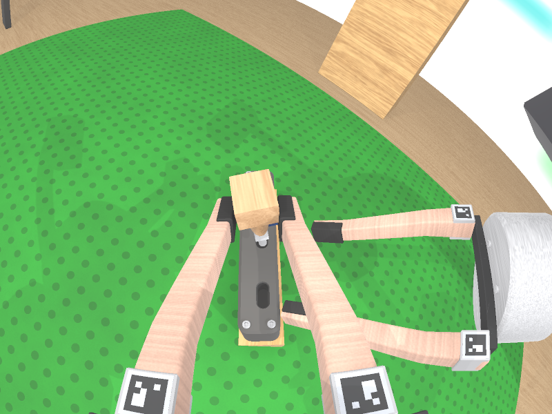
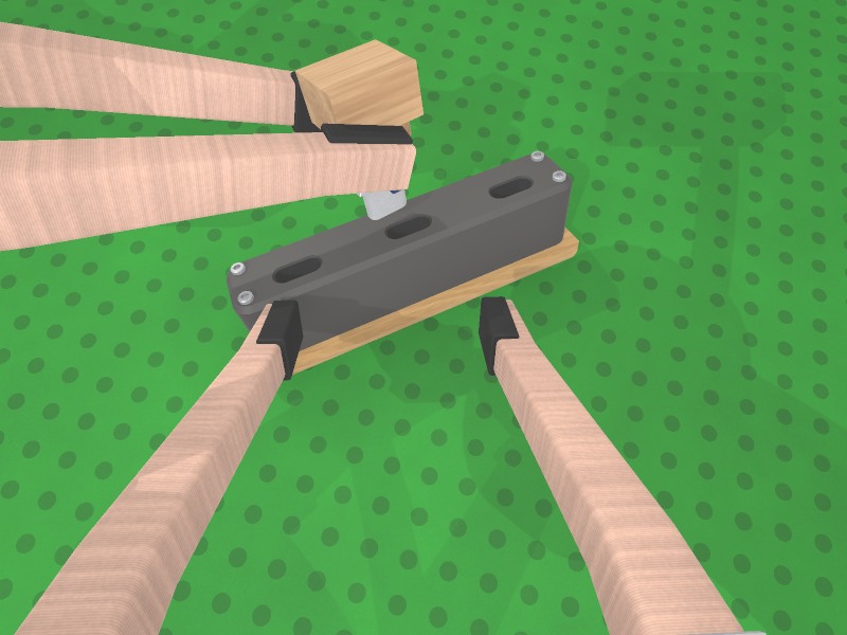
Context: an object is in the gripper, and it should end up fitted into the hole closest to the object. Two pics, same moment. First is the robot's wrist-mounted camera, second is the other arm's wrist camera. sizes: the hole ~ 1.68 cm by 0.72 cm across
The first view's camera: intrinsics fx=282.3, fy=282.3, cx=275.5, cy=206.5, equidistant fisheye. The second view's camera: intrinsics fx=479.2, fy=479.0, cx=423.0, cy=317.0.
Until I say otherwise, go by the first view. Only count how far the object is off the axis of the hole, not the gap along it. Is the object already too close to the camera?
Yes
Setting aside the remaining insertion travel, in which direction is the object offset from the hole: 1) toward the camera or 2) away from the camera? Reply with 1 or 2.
1
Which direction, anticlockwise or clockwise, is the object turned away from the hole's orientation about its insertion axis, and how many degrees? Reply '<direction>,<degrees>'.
anticlockwise,9.6
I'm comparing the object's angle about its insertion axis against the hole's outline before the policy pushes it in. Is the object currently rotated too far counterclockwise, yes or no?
Yes.
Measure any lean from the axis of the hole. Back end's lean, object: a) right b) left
b
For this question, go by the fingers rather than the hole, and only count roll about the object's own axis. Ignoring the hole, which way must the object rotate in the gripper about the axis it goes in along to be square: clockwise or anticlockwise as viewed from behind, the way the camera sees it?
clockwise
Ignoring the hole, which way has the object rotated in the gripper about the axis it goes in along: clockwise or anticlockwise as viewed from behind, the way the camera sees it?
anticlockwise
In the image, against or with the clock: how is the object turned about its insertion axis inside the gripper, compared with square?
against the clock
